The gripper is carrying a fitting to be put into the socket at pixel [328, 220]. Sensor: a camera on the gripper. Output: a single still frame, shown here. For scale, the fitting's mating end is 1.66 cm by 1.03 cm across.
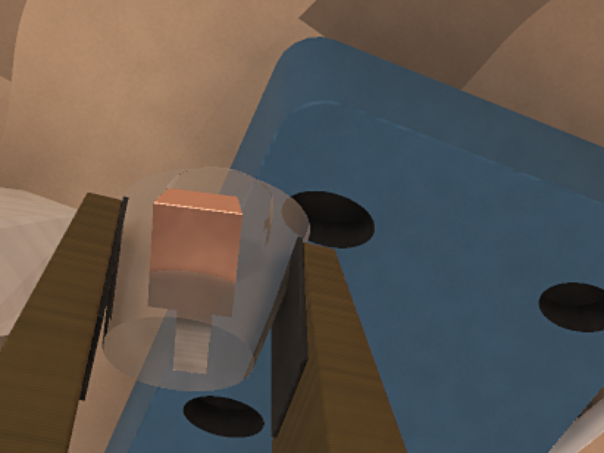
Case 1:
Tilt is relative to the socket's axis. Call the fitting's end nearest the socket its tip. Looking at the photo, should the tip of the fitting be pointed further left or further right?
It should be pointed further left.

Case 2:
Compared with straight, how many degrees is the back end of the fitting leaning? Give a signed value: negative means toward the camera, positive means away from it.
-9°

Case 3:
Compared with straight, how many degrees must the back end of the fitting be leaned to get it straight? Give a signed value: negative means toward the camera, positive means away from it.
+9°

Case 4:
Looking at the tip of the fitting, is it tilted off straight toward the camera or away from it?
Away

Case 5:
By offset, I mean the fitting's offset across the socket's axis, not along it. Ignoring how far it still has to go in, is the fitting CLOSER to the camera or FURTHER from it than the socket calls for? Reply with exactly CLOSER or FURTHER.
CLOSER

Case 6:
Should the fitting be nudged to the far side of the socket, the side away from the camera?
Yes

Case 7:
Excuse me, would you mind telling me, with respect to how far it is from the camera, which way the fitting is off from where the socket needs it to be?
Too near the camera

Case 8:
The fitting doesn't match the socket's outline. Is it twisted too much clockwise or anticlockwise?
anticlockwise

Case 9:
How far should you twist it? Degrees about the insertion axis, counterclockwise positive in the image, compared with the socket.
-16

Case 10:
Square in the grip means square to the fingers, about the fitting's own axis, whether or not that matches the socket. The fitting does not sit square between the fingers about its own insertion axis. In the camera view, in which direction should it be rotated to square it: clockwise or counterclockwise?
Clockwise

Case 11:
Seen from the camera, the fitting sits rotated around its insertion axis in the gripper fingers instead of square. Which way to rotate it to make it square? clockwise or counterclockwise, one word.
clockwise

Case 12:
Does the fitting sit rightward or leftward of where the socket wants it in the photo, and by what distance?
Leftward, 17.6 mm
